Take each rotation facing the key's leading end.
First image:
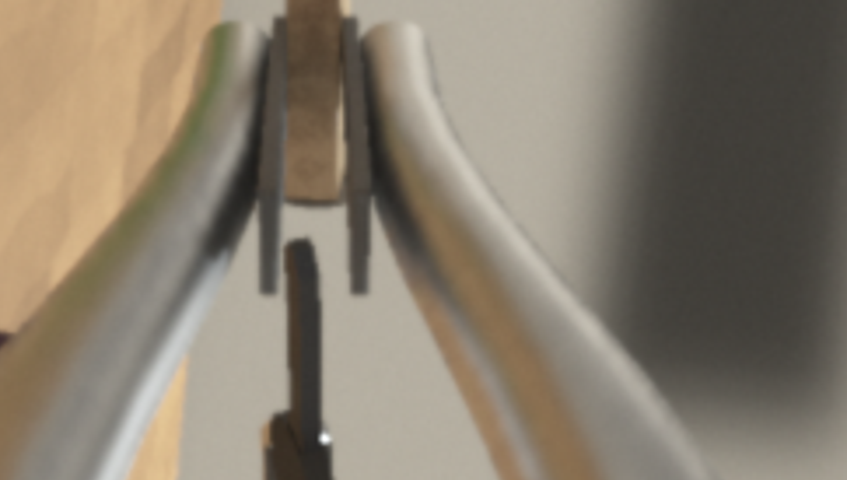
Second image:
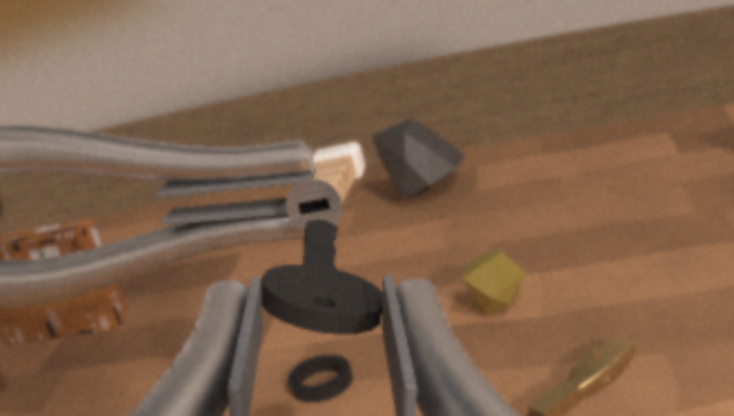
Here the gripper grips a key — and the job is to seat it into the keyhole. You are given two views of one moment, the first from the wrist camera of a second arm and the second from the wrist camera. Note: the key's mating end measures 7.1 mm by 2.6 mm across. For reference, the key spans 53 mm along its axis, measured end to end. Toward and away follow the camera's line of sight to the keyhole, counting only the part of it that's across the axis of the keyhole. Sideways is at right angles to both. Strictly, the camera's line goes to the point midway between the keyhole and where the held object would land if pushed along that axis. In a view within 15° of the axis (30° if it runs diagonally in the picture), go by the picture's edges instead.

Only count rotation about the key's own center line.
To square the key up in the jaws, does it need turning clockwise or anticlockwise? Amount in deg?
clockwise, 11°
